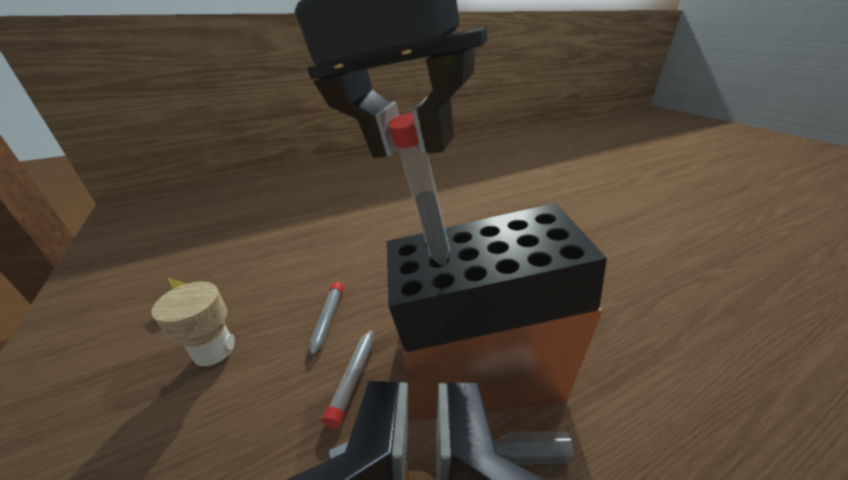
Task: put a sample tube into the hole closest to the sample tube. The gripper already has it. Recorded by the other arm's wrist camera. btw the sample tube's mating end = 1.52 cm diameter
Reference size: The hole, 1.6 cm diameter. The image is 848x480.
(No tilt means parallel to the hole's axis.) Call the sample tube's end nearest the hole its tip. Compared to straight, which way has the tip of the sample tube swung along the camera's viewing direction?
Away from the camera
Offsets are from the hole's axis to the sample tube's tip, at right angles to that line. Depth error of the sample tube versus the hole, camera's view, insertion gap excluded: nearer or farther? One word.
farther
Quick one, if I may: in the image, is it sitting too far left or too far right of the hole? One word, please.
right
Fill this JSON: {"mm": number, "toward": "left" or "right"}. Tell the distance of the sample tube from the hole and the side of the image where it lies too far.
{"mm": 2.5, "toward": "right"}
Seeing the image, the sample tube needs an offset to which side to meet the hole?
The left
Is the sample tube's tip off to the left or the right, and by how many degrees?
The right, 2°
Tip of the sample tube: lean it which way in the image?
Left
